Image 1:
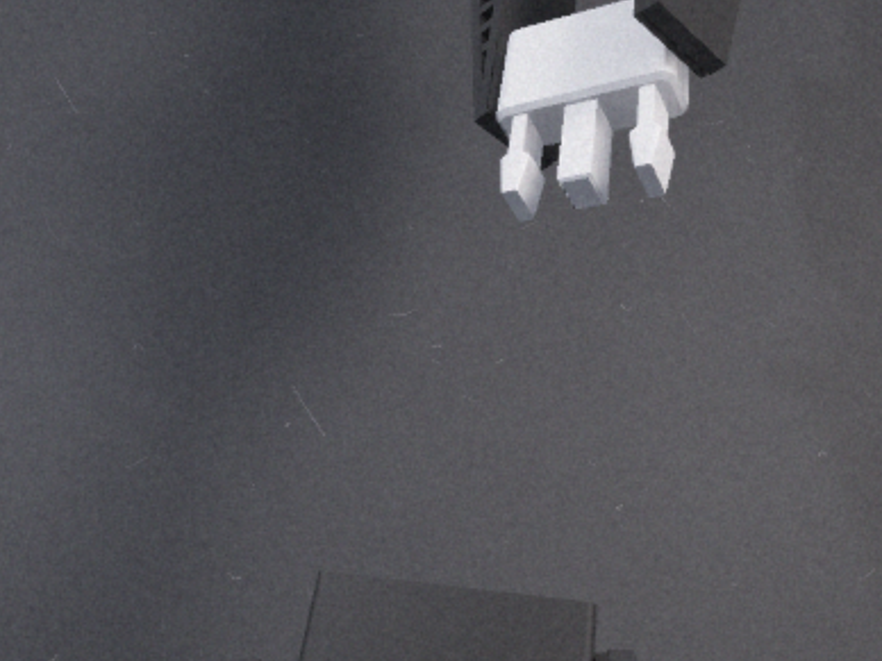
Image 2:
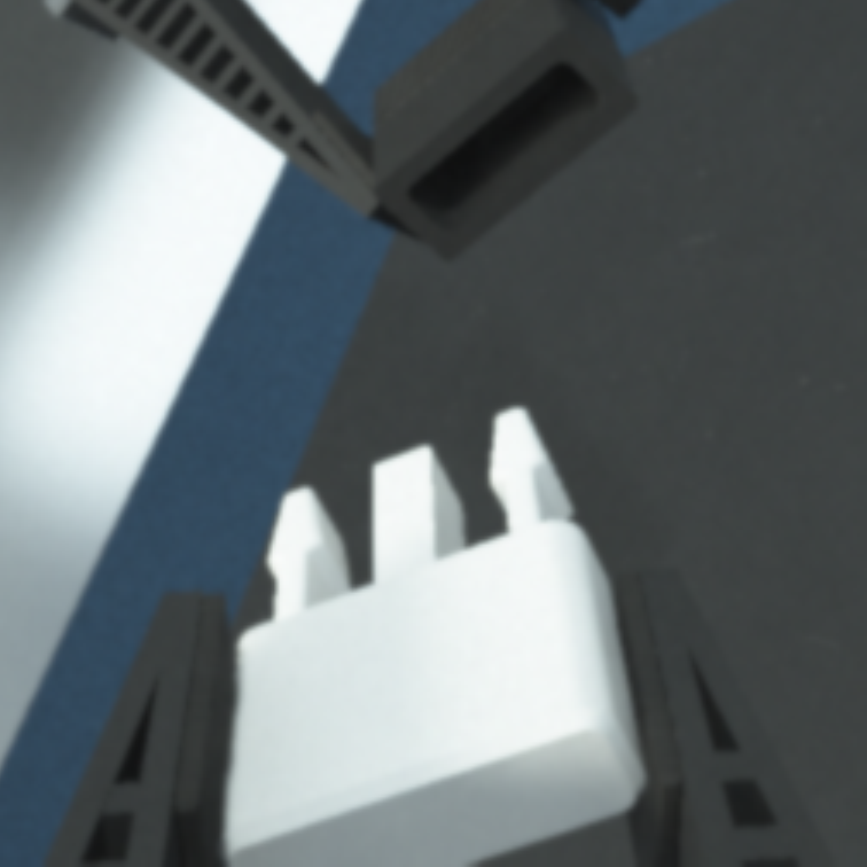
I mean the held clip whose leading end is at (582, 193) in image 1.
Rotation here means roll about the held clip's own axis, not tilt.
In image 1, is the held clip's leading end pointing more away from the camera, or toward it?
toward

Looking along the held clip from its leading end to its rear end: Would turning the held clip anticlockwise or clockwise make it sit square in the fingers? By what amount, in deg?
anticlockwise, 22°
